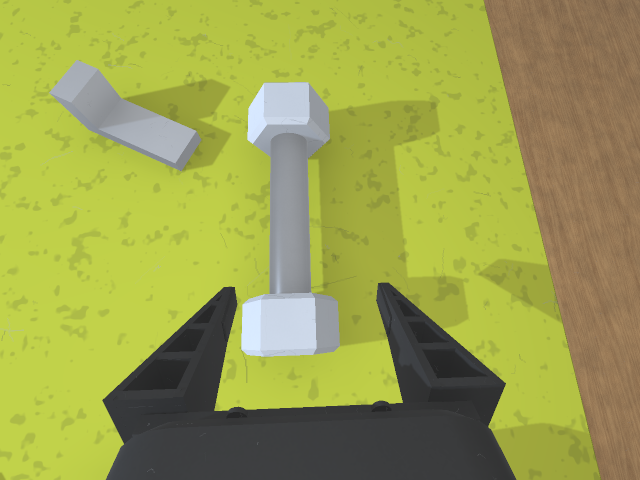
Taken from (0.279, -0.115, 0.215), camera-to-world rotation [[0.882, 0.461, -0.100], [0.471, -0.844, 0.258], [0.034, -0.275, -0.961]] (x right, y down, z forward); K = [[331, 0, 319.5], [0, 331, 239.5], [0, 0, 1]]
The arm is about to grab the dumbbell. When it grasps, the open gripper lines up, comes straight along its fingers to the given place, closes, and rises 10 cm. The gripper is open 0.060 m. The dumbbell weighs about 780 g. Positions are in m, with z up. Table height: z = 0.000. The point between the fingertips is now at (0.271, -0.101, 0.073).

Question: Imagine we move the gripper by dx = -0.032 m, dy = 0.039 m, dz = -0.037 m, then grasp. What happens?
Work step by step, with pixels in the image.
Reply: Open fingertips: (238, 215) and (343, 213)
Their height above the table: 0.036 m
Way in: clear.
The fingers overlap it by 0.004 m from their tips.
They meet a corner or a slope.
That's too steep for friction to hold.
Answer: It slips out of the fingers as they lift.

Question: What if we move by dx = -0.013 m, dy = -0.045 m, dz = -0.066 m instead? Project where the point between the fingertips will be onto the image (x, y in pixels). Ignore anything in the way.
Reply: (250, 365)

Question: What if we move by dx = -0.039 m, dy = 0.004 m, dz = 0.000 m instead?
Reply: (235, 243)
